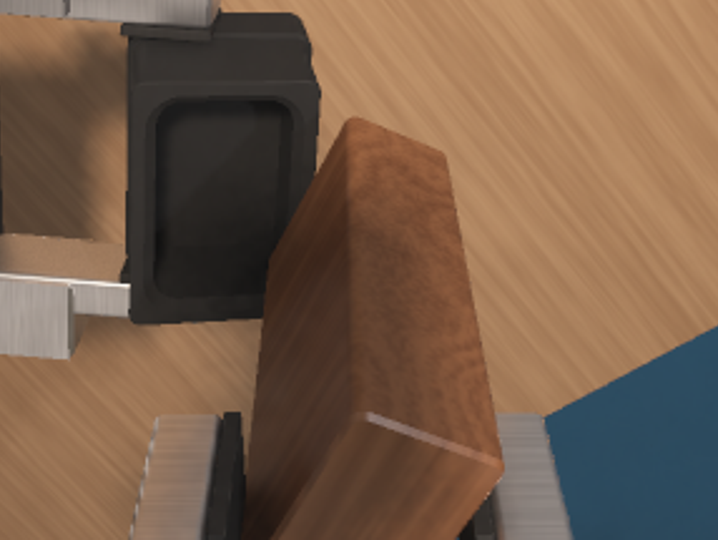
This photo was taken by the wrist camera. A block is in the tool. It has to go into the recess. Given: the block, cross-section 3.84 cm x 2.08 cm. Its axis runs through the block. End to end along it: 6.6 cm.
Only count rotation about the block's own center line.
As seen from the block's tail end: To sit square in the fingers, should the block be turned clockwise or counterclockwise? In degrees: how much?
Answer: counterclockwise, 25.9°
